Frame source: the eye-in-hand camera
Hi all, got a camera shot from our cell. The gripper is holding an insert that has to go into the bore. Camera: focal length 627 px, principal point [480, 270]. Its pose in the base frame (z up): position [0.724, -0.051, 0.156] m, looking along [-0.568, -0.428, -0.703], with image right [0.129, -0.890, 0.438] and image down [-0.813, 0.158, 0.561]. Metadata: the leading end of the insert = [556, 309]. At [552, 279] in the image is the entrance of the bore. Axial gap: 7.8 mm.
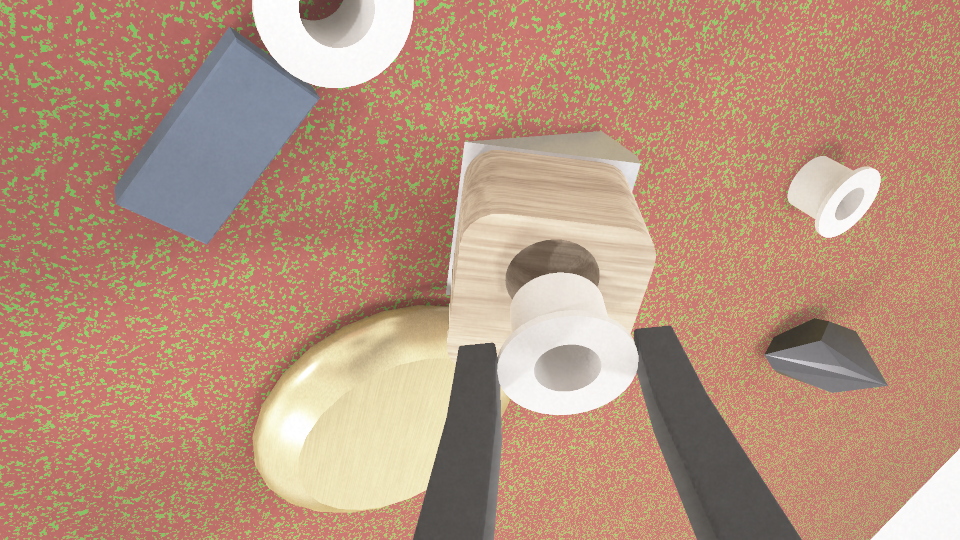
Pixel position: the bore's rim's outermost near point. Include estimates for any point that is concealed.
[546, 240]
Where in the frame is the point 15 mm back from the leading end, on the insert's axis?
[564, 350]
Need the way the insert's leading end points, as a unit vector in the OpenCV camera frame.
[-0.02, -0.61, 0.79]
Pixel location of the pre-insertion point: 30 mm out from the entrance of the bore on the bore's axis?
[563, 355]
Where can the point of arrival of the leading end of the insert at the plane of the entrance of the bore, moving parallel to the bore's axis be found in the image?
[553, 291]
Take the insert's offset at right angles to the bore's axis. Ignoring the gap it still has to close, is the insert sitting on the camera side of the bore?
No
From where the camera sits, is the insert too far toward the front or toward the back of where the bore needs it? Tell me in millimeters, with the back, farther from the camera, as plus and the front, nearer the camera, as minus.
+4.3 mm
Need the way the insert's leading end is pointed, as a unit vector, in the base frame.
[0.04, -0.41, -0.91]
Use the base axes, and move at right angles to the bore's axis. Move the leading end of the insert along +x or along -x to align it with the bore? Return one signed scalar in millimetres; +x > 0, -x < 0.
4.1
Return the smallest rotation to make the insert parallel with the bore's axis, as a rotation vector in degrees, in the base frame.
[-2, 2, -1]
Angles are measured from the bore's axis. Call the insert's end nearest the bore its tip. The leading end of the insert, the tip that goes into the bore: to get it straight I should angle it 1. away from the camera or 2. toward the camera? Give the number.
1
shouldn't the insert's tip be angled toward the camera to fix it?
no
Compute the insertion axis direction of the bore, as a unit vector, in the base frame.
[0.00, -0.45, -0.89]
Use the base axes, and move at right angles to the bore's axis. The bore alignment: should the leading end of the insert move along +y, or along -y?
+y
